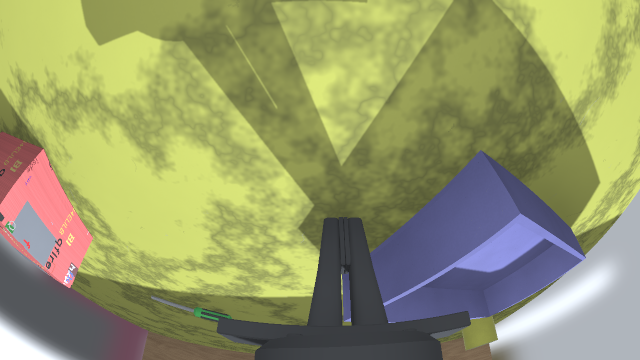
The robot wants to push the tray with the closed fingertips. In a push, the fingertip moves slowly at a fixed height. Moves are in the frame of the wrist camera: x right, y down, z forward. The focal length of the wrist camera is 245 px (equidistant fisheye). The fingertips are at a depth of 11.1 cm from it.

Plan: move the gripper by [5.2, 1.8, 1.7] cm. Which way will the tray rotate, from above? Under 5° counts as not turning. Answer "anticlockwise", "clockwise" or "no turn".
no turn

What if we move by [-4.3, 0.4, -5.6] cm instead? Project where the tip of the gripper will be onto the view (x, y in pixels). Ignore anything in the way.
[193, 272]

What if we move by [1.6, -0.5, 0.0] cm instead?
[377, 212]
